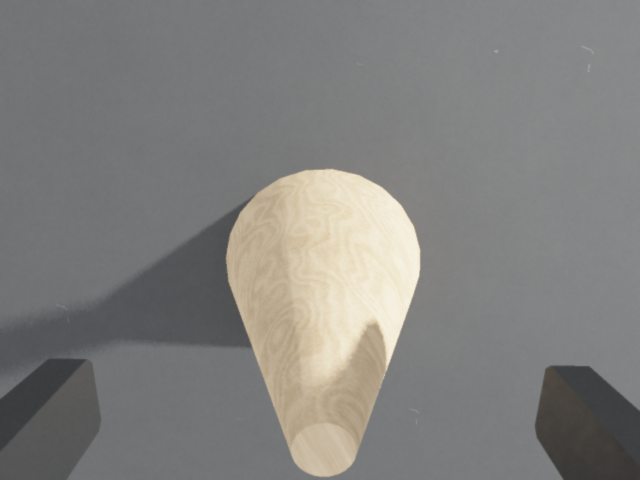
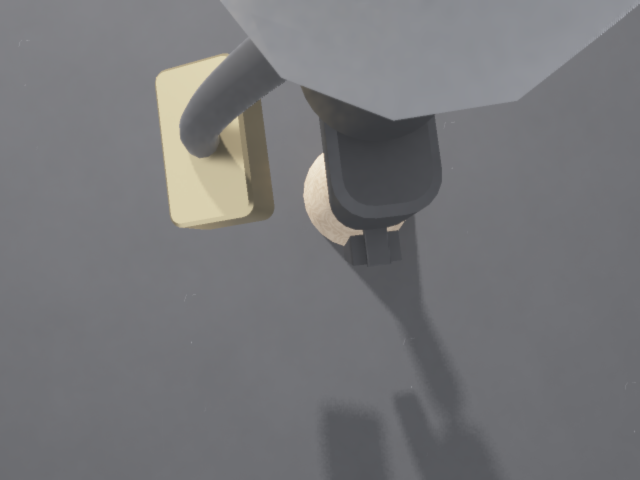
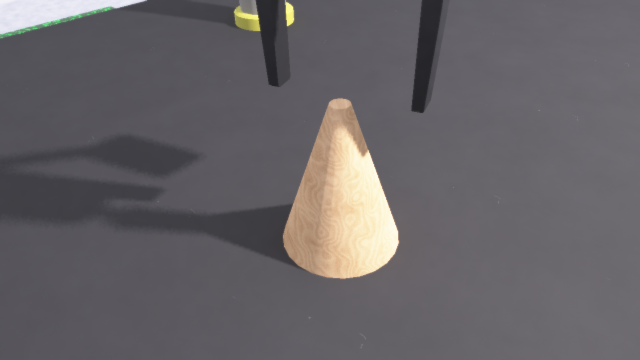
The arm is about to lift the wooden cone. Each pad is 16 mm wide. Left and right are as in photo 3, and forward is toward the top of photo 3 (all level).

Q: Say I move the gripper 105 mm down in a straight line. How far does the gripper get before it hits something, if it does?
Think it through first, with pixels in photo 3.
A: Path of the gripper's tip: (346, 94) to (345, 222)
Height above the table: 105 mm to 0 mm
After 96 mm, the body of the gripper hits the wooden cone at (345, 99).
Answer: About 96 mm
